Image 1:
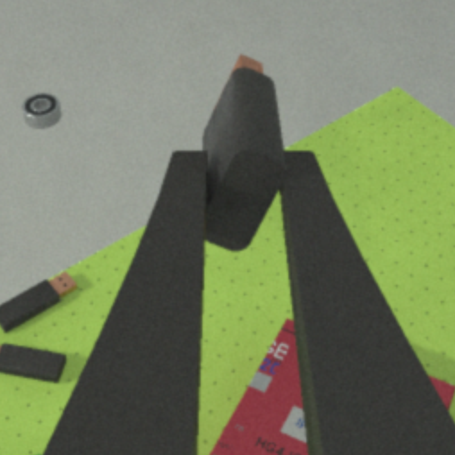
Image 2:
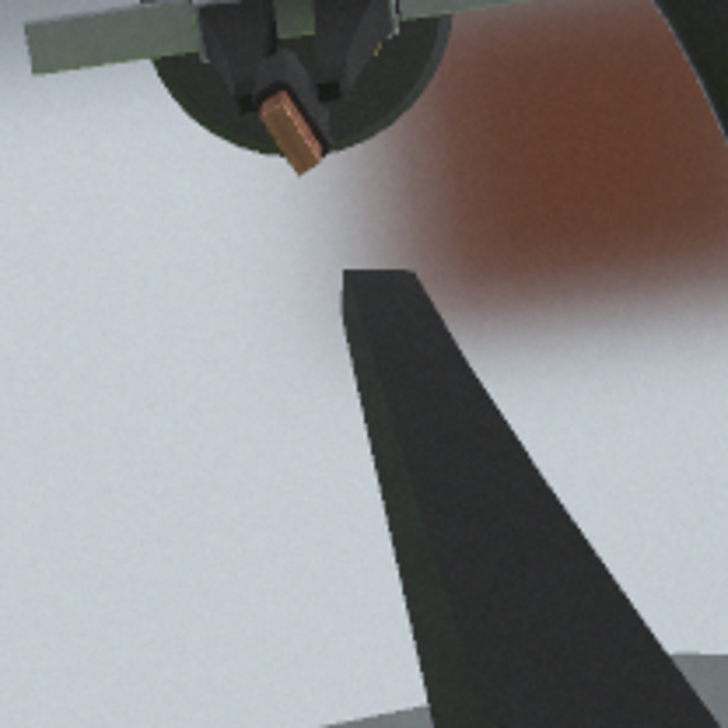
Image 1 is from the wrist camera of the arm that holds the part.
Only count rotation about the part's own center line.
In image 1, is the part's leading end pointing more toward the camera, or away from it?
away

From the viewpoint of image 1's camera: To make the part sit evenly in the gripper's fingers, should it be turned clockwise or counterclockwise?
counterclockwise

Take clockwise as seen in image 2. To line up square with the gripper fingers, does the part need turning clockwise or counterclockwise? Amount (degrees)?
24° clockwise

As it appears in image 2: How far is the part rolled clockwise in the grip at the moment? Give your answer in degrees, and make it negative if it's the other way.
-24
